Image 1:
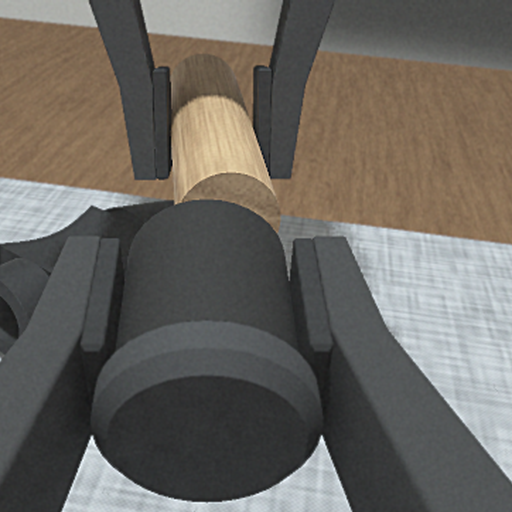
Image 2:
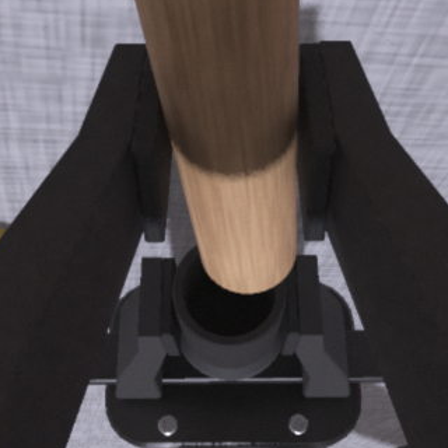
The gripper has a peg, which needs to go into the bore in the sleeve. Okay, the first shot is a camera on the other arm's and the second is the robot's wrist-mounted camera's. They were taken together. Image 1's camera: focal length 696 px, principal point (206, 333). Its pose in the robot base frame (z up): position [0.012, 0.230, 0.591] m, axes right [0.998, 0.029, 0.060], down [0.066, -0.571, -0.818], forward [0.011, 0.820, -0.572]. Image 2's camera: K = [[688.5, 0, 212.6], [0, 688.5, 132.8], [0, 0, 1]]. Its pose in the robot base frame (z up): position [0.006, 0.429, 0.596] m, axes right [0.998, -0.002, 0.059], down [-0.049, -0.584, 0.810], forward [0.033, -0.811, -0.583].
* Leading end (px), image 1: (228, 222)
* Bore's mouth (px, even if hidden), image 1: (206, 265)
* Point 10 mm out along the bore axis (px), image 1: (206, 223)
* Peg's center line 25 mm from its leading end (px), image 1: (216, 158)
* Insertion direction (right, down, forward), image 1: [0.00, 0.68, -0.74]
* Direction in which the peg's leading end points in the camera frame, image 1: [0.06, 0.59, -0.81]
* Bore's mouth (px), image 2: (229, 288)
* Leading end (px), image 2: (248, 247)
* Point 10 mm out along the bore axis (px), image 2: (228, 272)
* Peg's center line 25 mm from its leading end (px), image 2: (238, 167)
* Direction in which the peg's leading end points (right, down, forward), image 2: [0.09, 0.57, 0.82]
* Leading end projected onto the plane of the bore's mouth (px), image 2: (247, 273)
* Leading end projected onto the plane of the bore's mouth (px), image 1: (231, 282)

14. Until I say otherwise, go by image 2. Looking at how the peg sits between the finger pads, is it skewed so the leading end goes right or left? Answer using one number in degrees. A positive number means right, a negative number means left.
3.7

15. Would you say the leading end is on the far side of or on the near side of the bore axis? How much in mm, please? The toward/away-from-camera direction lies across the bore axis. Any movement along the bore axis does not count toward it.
3 mm to the far side

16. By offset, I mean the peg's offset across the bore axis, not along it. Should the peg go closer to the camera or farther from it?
Closer

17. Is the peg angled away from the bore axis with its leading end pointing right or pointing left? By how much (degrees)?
3.8° right

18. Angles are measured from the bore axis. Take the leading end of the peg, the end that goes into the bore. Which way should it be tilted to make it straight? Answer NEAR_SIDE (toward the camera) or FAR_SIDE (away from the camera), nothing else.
FAR_SIDE

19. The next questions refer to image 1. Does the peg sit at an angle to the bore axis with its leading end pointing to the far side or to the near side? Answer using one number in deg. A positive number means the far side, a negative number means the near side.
-6.7

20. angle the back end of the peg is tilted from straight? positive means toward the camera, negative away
-6.7°

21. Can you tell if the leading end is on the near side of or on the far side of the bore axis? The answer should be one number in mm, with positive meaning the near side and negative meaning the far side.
-3

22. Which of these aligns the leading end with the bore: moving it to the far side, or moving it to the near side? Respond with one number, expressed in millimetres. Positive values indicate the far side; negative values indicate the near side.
-3

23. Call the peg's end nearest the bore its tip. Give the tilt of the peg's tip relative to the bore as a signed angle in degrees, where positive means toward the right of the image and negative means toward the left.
+3.8°

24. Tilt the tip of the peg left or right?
Left
